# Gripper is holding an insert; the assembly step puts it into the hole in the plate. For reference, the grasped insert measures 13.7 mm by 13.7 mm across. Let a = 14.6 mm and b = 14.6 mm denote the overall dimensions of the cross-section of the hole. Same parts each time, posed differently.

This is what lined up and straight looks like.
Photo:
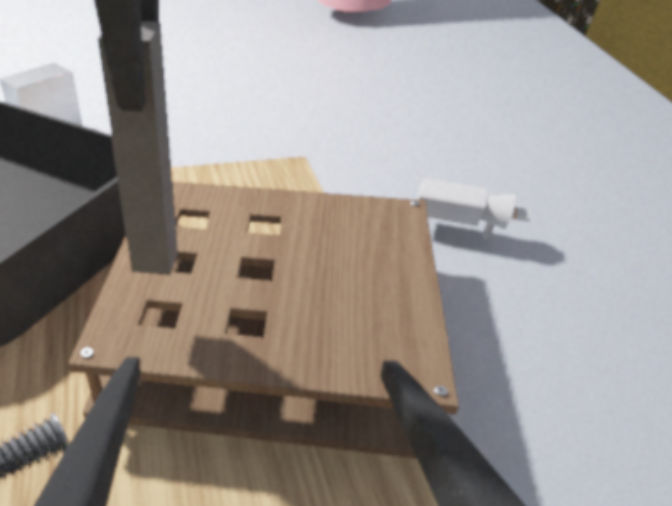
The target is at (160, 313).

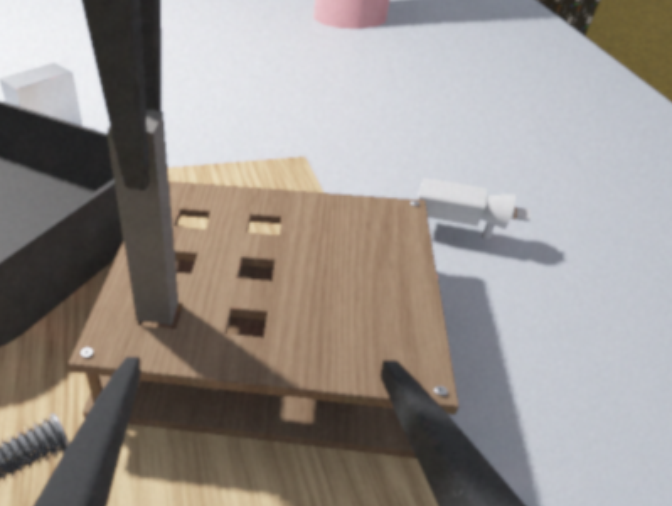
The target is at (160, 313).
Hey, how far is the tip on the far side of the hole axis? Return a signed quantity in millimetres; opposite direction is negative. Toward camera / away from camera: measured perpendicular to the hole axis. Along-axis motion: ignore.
1
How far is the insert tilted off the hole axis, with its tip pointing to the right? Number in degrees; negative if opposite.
0
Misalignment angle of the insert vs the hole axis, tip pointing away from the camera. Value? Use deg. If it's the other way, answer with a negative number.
0
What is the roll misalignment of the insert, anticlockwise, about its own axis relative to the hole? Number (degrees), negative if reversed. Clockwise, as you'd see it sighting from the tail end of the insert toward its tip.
0
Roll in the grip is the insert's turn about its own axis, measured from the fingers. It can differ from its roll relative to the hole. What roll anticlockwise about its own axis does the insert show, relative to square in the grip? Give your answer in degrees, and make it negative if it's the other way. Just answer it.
0
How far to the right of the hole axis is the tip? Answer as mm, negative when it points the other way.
-1
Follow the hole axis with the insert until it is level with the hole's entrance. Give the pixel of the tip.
(157, 312)
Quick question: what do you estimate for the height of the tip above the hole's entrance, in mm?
1 mm

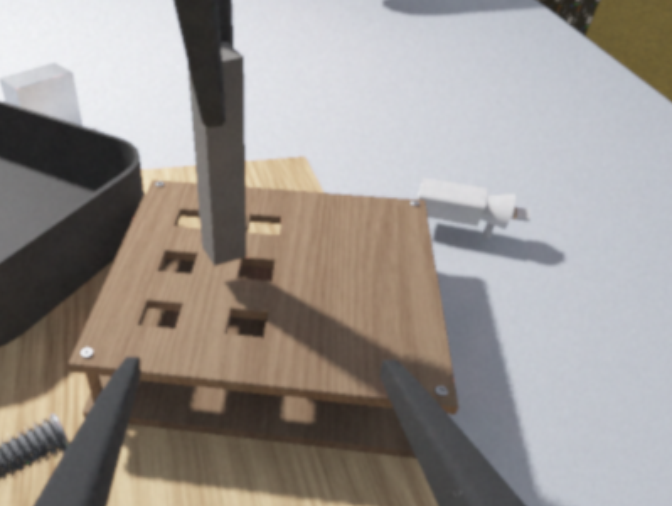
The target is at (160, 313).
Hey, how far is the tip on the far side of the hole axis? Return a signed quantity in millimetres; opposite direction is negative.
22
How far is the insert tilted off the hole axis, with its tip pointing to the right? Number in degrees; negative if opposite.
2
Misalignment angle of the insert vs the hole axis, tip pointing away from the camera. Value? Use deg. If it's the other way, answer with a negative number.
1
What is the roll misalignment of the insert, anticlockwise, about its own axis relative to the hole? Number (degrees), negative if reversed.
31
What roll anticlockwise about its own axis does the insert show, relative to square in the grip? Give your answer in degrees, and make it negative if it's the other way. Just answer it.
31
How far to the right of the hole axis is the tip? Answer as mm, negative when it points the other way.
26
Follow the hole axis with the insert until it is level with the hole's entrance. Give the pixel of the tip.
(224, 275)
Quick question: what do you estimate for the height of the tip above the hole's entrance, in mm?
11 mm

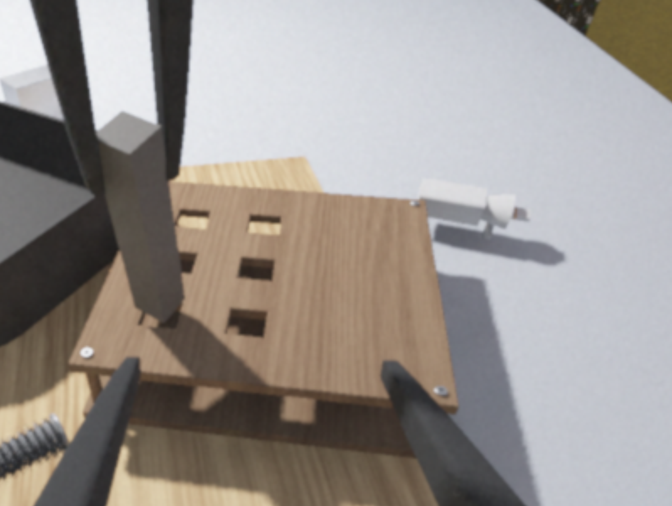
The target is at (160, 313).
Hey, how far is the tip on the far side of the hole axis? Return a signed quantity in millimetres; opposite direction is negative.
0
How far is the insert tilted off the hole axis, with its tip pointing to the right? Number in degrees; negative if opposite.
3
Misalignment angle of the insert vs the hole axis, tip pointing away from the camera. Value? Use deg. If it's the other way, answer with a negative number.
10
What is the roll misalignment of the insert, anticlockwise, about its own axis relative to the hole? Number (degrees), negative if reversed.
-26
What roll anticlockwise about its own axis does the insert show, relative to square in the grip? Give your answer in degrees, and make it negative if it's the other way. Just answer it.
31
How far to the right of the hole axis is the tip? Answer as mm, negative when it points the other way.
0
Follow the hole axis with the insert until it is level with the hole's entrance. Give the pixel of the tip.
(161, 313)
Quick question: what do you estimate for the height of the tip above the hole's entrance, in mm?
5 mm

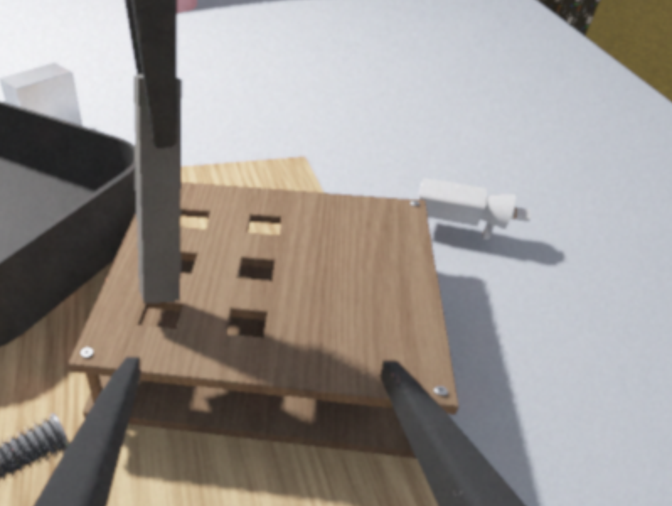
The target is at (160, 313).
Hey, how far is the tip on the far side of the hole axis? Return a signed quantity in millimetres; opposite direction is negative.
2
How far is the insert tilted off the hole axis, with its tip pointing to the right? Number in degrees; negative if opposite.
-5
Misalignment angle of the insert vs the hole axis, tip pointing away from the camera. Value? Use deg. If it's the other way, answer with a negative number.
-17
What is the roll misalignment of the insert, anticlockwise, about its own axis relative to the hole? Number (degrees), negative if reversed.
22
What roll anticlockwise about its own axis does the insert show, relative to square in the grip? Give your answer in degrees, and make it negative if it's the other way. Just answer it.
-1
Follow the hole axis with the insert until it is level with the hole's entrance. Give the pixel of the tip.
(160, 309)
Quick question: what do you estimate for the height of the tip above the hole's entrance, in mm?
7 mm

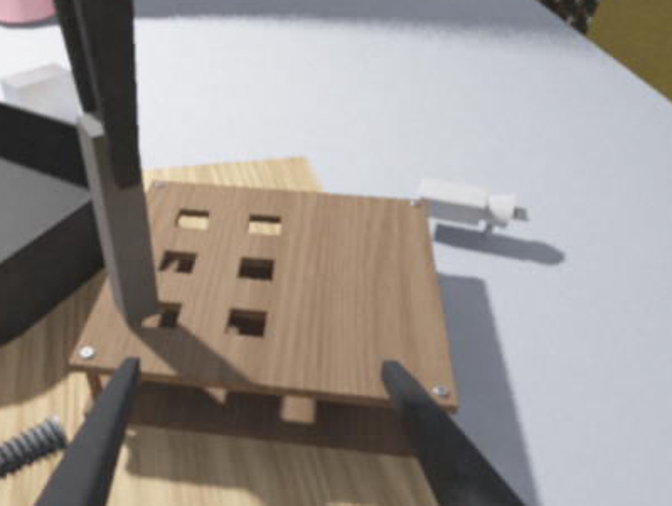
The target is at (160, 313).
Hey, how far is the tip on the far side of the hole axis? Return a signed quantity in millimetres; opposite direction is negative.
3
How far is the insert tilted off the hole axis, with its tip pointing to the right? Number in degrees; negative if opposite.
1
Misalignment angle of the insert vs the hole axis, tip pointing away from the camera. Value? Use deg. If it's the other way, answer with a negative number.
2
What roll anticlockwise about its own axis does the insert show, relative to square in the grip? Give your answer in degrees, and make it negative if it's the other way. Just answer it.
0
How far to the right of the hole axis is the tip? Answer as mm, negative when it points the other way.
-9
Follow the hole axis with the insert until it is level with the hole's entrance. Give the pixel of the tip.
(137, 312)
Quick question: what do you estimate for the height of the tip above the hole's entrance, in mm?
2 mm

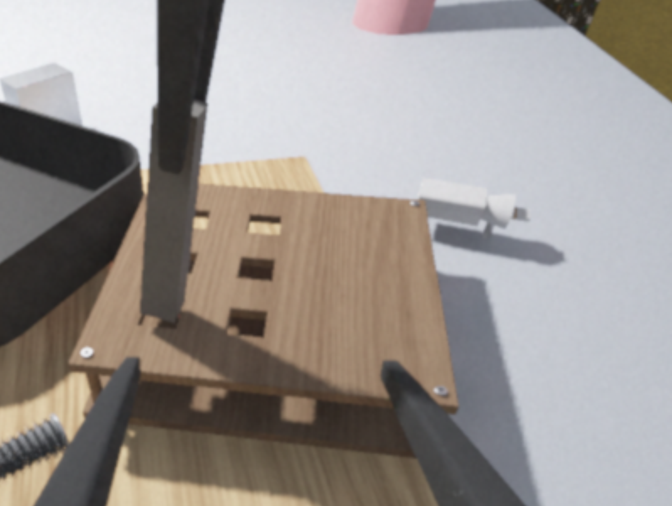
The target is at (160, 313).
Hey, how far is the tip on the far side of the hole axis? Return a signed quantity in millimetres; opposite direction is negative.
-2
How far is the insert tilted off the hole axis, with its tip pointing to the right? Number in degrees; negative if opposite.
-9
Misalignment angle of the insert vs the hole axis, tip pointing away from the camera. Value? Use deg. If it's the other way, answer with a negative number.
-4
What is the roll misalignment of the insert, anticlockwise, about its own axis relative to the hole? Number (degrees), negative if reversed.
-4
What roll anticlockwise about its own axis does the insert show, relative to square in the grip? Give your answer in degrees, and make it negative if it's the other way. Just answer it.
0
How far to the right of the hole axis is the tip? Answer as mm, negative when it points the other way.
1
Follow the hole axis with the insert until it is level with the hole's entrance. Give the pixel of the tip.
(163, 316)
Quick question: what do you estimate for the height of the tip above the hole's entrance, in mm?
4 mm

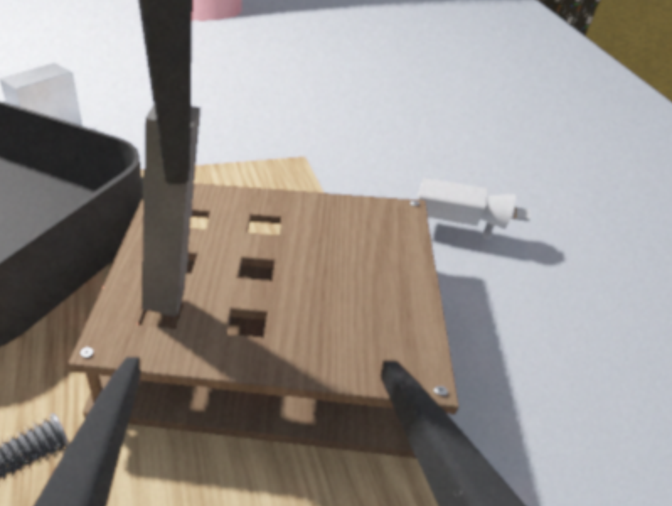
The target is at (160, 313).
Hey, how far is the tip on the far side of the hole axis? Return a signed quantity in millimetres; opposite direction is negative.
4
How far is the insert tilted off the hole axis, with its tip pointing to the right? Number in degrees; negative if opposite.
-7
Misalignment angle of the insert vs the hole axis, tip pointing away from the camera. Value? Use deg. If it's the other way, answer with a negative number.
2
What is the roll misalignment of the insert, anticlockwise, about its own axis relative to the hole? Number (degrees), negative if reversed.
-2
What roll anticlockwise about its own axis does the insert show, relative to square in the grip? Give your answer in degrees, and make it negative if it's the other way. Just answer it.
-19
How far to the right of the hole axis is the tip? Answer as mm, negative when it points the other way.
1
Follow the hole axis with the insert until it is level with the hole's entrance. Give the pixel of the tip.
(163, 307)
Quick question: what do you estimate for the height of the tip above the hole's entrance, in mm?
3 mm
